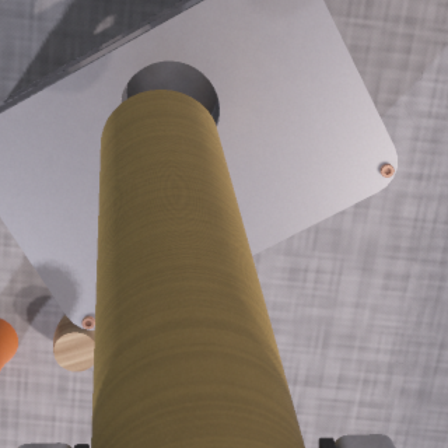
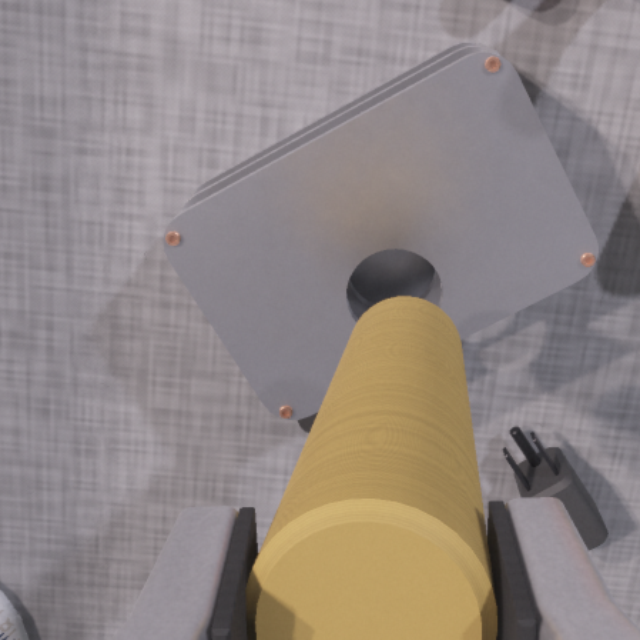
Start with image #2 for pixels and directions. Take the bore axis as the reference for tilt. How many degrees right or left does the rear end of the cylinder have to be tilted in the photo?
4° right.
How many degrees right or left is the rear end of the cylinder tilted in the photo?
4° left.
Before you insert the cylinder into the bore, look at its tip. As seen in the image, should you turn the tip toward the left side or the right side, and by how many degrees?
The left side, 4 degrees
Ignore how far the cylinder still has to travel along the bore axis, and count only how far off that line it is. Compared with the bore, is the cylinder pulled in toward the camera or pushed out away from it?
Pushed out
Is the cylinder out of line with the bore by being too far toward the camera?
No
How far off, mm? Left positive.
-1.4 mm
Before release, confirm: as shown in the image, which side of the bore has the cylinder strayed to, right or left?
Right
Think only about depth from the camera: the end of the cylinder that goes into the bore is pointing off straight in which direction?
Away from the camera
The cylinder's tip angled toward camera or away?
away
